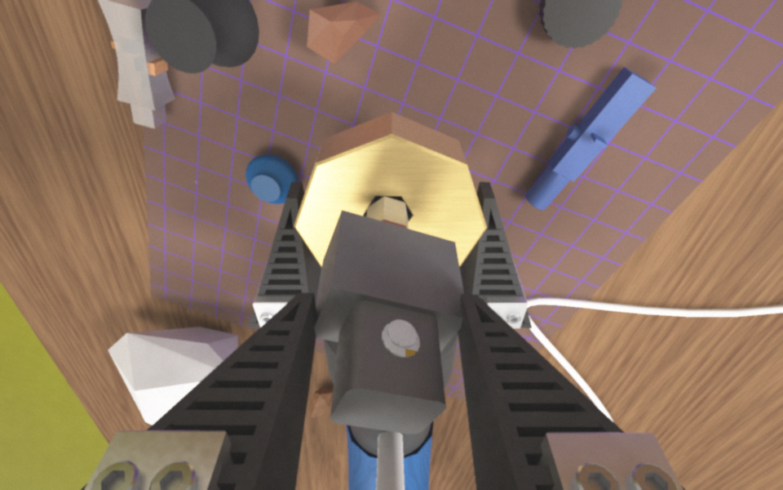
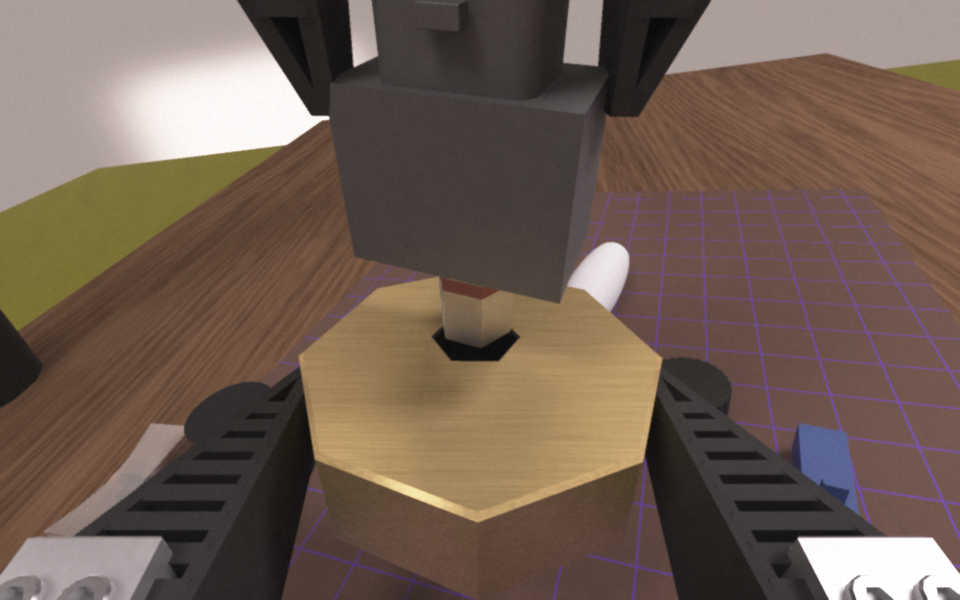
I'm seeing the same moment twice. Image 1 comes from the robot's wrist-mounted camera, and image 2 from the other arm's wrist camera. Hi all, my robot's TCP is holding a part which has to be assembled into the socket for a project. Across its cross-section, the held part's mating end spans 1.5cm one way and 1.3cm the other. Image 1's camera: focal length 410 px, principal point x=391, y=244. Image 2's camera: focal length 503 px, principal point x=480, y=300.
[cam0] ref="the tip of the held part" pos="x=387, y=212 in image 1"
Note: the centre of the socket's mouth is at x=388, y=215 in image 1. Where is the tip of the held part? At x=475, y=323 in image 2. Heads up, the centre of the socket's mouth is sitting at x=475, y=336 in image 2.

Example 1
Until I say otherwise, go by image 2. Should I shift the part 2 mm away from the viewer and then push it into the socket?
Not yet. That move goes the wrong way. Tilt the part's back end 7° away from the viewer, pivoting on its leading end. Twist it 20° anticlockwise, as seen from its back end. Move the part 2 mm toward the viewer. Then slide it straight in.
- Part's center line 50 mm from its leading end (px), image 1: x=387, y=335
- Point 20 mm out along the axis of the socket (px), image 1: x=387, y=249
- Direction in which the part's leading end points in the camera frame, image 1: [0.00, -0.69, 0.72]
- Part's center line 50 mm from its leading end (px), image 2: x=474, y=56
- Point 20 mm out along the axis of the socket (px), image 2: x=475, y=246
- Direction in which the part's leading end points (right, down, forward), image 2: [0.00, 0.78, 0.63]
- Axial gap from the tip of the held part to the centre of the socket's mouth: 2 mm
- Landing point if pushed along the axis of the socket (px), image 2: x=475, y=330
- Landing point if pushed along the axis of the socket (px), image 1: x=387, y=210
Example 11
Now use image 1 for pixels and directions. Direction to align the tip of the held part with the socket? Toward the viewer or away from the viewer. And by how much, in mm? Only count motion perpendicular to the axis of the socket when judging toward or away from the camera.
Away, 2 mm
